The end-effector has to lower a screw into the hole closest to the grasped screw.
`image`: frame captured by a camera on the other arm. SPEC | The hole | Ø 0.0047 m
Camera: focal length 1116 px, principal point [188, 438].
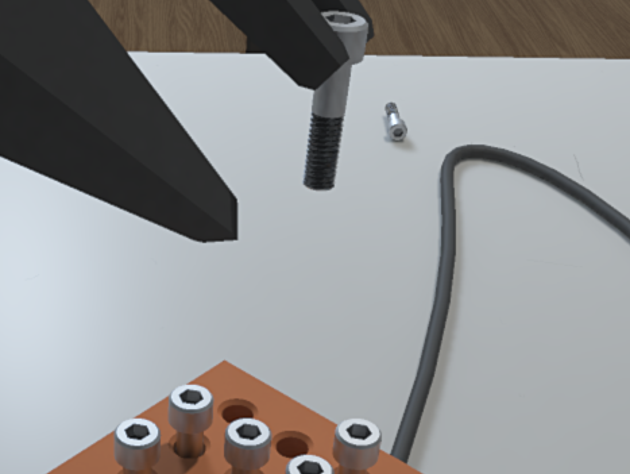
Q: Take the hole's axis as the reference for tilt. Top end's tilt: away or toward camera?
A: away
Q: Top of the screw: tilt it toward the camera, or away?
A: Toward
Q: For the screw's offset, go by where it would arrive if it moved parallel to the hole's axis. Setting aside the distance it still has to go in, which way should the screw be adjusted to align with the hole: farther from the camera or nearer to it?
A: Nearer
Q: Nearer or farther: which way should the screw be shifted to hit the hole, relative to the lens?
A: Nearer
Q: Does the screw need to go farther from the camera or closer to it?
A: Closer to the camera, by 1 mm.
